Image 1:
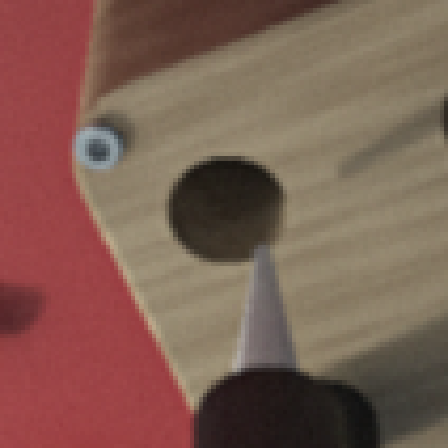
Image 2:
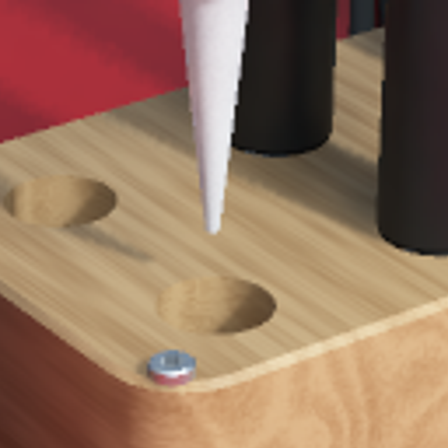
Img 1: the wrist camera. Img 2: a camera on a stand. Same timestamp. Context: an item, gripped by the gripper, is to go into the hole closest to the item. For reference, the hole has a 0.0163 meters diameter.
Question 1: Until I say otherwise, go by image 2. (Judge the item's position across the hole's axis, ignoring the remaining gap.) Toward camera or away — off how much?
4.7 mm away from the camera.
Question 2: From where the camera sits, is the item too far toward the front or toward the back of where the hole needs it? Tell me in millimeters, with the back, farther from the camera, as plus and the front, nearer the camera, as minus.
+4.7 mm
